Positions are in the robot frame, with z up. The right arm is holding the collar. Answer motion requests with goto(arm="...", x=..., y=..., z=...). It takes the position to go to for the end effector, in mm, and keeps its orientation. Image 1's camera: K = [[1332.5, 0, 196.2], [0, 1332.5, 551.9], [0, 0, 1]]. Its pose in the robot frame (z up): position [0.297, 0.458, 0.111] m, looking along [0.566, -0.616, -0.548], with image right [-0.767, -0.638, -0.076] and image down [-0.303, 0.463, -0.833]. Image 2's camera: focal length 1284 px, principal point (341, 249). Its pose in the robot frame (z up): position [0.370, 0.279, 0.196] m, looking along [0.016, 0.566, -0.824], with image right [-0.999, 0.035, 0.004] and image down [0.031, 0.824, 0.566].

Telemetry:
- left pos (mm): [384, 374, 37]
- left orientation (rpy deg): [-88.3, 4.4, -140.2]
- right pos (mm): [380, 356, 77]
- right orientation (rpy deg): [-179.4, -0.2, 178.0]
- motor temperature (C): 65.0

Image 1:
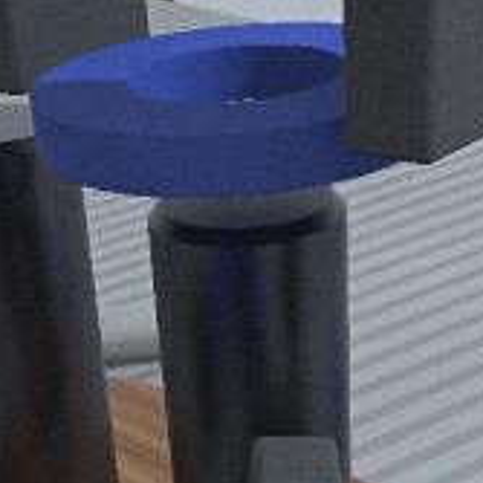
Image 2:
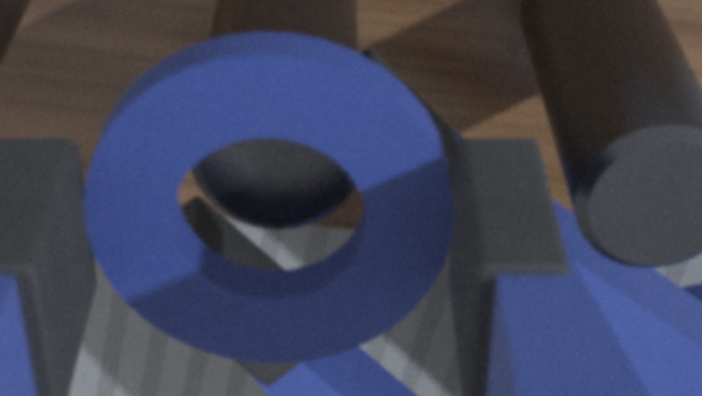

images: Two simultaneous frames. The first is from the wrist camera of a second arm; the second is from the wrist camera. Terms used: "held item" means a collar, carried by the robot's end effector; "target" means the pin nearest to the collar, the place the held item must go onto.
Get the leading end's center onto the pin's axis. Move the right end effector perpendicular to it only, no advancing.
goto(arm="right", x=380, y=356, z=77)
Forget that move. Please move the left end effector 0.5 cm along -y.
goto(arm="left", x=384, y=369, z=37)
